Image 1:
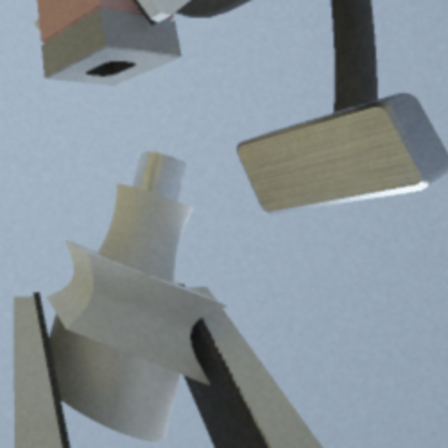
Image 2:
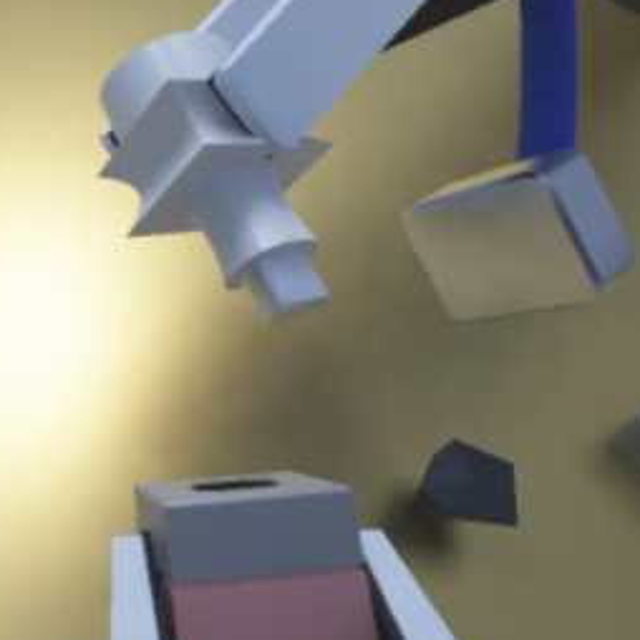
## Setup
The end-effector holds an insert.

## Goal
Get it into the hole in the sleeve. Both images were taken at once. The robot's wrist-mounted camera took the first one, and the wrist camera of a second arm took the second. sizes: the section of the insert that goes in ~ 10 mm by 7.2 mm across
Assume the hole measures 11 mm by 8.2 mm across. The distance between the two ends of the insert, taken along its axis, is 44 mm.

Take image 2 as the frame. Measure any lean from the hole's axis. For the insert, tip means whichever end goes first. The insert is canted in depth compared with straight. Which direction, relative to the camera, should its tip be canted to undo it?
Away from the camera
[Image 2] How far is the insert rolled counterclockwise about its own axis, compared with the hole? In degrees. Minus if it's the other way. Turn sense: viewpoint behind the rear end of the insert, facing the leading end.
25
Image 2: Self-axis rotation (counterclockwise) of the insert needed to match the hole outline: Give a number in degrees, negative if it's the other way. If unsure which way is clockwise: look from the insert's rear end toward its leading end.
-25
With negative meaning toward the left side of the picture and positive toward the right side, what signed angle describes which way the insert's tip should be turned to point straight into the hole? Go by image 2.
-20°
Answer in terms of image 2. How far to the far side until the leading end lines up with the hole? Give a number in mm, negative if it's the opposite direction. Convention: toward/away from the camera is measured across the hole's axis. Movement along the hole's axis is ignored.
-4.5
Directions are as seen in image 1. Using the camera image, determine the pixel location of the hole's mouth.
(110, 69)
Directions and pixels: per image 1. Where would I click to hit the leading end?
(163, 157)
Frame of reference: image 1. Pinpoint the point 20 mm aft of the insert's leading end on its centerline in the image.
(136, 262)
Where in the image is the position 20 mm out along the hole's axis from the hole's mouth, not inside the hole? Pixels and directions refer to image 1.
(122, 158)
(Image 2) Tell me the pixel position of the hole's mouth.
(233, 485)
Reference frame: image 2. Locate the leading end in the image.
(297, 311)
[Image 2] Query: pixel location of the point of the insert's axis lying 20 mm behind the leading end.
(232, 196)
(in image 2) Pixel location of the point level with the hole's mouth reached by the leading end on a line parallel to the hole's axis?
(322, 476)
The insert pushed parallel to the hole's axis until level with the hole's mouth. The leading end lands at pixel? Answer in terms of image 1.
(145, 51)
